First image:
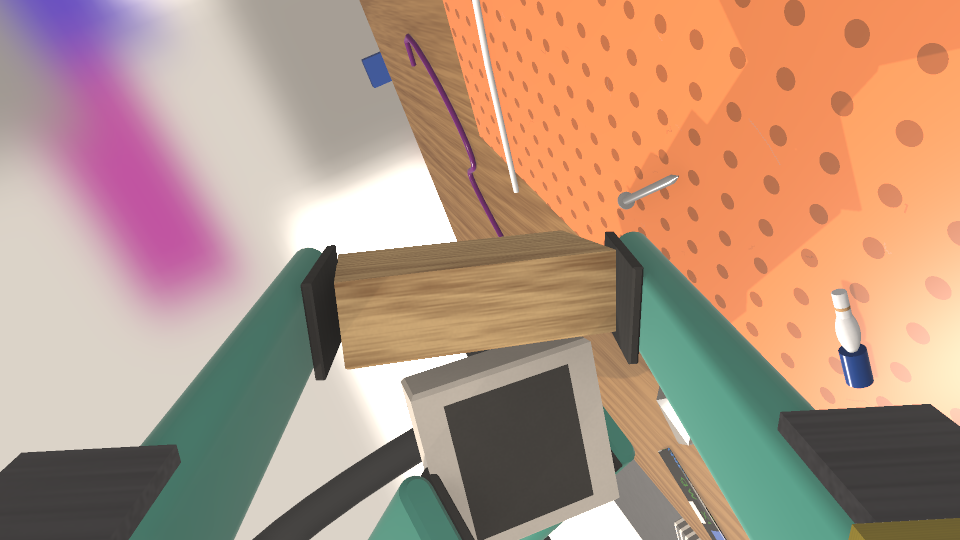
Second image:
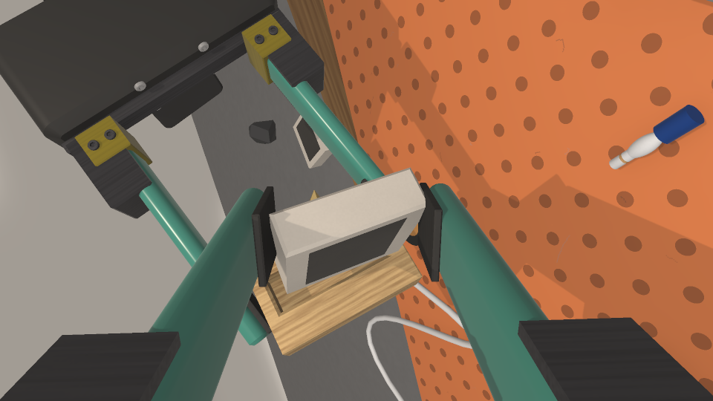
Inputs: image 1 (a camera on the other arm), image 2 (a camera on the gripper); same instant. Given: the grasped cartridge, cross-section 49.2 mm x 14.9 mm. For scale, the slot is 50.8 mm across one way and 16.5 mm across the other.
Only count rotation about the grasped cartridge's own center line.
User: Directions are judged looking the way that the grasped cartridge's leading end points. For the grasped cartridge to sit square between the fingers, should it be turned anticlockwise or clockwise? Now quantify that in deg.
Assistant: Clockwise, 22°
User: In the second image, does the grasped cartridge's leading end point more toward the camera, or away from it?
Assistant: Away
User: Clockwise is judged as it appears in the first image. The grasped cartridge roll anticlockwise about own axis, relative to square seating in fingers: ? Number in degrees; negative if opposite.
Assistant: -22
